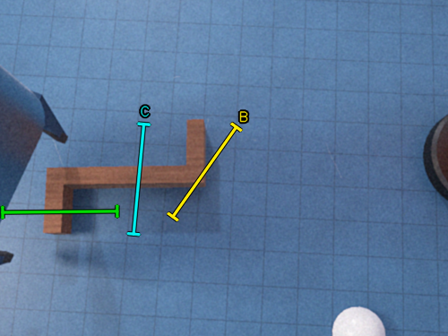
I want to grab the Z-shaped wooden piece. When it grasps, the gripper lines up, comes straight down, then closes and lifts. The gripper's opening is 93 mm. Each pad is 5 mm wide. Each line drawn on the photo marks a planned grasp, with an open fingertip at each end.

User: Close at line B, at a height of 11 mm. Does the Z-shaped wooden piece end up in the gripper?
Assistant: No.
